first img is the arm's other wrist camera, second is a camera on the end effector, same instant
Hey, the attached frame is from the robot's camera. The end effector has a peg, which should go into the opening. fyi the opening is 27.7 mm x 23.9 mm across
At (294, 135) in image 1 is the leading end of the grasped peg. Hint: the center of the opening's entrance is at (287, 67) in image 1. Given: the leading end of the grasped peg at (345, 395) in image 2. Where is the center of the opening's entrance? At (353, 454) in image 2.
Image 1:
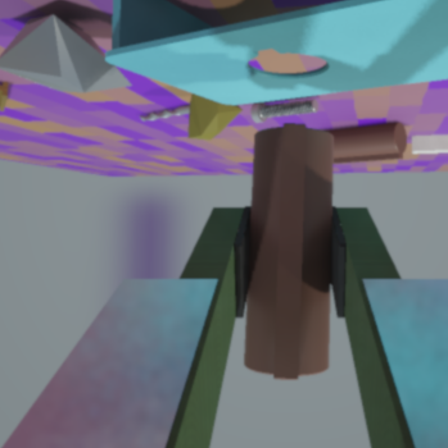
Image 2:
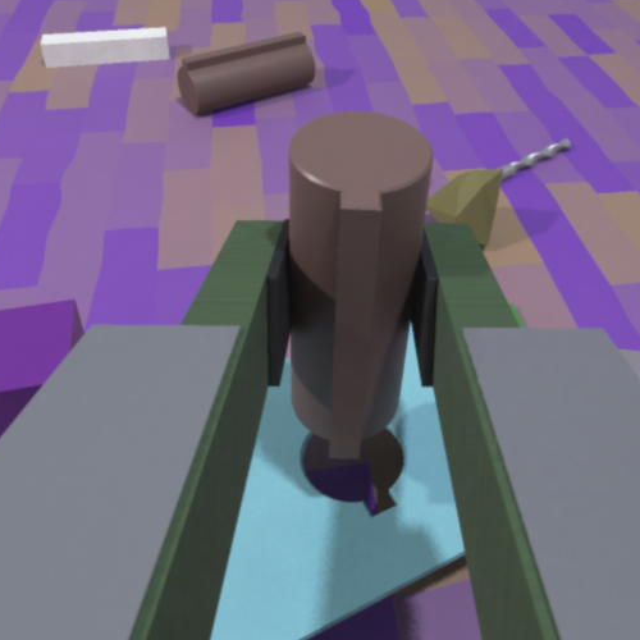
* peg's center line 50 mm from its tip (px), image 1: (288, 308)
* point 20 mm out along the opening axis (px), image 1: (287, 132)
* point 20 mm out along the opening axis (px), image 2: (354, 398)
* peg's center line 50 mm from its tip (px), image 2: (356, 220)
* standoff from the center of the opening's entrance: 21.1 mm
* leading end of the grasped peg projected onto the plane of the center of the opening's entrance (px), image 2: (345, 455)
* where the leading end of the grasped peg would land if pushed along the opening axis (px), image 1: (294, 66)

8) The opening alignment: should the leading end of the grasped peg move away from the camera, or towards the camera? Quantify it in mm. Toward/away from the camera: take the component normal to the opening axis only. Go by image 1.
away, 0.3 mm

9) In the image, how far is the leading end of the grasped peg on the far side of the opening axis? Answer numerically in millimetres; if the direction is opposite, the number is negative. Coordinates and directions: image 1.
-0.3

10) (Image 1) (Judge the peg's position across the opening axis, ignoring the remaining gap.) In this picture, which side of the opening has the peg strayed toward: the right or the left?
It has strayed toward the right.

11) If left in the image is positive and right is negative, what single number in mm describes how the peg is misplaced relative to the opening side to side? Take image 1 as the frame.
-2.0 mm

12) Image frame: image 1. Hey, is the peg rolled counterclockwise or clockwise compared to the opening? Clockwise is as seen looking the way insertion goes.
clockwise

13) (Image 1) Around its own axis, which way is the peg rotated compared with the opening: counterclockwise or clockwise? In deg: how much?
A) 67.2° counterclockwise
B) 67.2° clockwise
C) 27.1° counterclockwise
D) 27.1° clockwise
D

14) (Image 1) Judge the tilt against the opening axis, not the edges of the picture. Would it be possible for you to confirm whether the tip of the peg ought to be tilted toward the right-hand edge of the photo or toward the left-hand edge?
It ought to be tilted toward the left-hand edge.

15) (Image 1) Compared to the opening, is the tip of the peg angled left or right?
Right.
